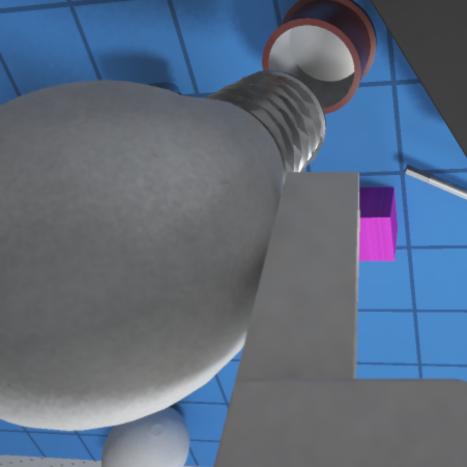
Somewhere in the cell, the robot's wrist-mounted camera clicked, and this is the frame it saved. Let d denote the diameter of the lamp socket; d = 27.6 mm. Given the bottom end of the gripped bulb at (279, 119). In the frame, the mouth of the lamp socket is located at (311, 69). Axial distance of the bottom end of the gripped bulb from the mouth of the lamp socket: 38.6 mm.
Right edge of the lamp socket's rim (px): (354, 70)
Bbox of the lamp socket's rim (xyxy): [268, 25, 353, 109]
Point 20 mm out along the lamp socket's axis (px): (295, 92)
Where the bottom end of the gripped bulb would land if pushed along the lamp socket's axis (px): (313, 67)
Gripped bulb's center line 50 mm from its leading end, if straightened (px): (193, 252)
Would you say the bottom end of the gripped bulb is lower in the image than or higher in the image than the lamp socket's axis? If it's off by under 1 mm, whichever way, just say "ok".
ok
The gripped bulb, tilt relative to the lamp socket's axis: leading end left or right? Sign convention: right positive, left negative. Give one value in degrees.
9.2
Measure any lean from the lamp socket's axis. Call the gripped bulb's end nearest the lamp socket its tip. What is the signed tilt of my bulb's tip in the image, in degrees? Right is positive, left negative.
9.2°
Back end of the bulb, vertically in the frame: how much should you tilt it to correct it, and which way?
4.7°, down
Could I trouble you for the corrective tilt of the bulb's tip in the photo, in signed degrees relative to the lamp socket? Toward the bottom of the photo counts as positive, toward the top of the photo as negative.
-4.7°
